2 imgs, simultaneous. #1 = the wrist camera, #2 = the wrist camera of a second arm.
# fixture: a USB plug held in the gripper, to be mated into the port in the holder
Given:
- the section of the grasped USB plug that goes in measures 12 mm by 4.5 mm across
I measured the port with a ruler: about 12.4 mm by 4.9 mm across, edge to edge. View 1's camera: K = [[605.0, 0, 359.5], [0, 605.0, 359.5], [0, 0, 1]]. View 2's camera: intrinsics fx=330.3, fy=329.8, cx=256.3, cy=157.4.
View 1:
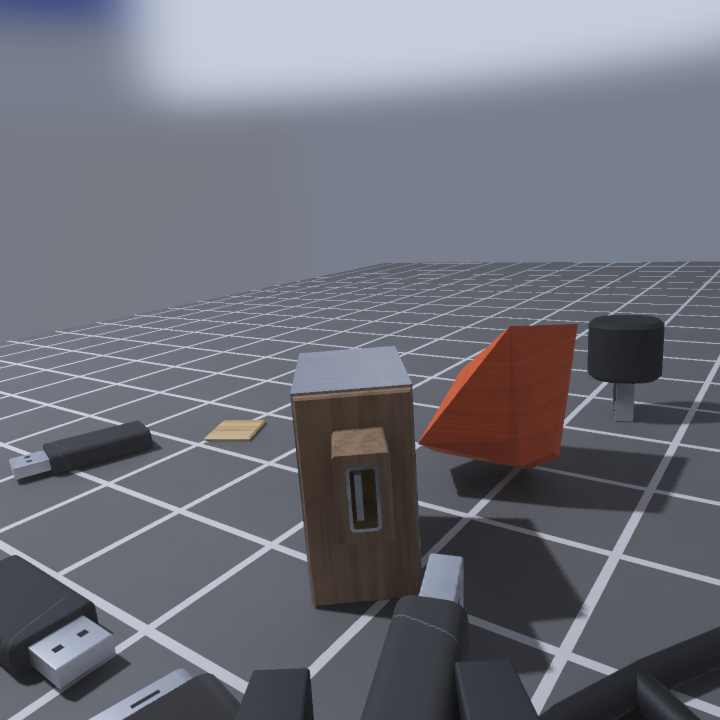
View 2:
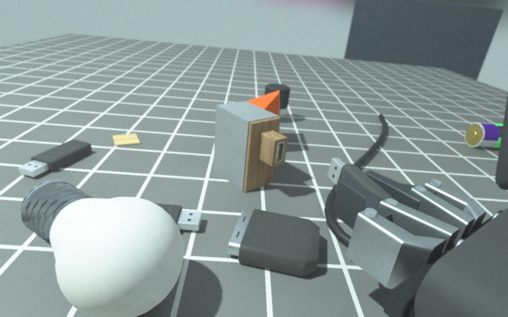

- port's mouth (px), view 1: [364, 499]
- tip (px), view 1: [447, 591]
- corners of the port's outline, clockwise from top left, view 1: [348, 470], [374, 468], [378, 527], [353, 529]
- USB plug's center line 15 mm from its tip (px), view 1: [429, 678]
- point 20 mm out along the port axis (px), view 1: [370, 558]
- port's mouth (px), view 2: [279, 152]
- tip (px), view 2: [332, 166]
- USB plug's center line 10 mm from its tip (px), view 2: [342, 175]
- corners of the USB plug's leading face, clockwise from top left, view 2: [331, 157], [338, 157], [333, 175], [326, 175]
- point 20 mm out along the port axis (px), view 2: [302, 165]
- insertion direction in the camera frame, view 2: [-0.63, -0.39, 0.67]
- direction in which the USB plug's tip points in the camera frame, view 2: [-0.35, -0.49, 0.80]
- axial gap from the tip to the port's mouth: 3.4 cm
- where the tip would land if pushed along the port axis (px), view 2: [291, 145]
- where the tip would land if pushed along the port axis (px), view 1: [414, 482]
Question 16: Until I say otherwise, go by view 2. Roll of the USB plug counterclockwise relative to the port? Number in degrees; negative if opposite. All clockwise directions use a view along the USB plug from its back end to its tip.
-1.2
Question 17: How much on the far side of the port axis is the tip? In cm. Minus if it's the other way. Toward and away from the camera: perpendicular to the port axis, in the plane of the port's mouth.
+0.7
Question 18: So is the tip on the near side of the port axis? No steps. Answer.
no
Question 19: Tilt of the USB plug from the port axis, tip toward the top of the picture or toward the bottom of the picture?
up
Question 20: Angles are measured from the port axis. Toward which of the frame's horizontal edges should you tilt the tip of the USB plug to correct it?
Toward the bottom edge
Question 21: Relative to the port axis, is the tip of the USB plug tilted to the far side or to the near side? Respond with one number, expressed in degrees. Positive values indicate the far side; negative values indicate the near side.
+14.1
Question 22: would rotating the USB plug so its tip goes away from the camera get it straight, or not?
no
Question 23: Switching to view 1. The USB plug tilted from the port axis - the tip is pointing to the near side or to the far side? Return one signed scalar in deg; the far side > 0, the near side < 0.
-1.5
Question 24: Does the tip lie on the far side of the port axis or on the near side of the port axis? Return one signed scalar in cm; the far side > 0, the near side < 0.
-0.1
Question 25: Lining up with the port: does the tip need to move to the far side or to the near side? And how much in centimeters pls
0.1 cm to the far side
